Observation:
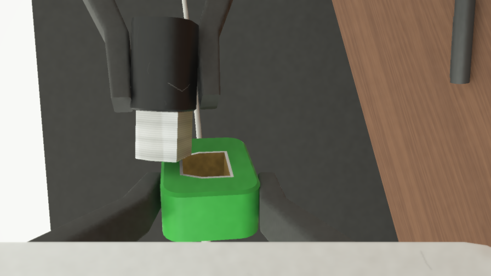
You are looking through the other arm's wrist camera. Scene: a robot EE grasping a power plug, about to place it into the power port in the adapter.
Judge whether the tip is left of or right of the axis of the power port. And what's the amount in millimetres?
14.2 mm left

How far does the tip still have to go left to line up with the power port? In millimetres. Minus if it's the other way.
-14.2

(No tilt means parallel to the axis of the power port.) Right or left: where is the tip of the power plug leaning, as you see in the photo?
left

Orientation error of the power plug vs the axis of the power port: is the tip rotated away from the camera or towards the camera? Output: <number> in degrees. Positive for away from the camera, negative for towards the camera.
-16.6

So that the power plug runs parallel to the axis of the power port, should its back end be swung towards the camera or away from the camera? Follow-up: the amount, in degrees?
16.6° towards

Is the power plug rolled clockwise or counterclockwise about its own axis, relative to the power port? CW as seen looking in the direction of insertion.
Clockwise
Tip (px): (163, 157)
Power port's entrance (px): (205, 164)
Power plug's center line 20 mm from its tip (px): (164, 98)
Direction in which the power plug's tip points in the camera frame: [-0.04, 0.99, 0.10]
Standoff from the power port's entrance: 2.8 mm
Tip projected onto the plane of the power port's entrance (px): (163, 164)
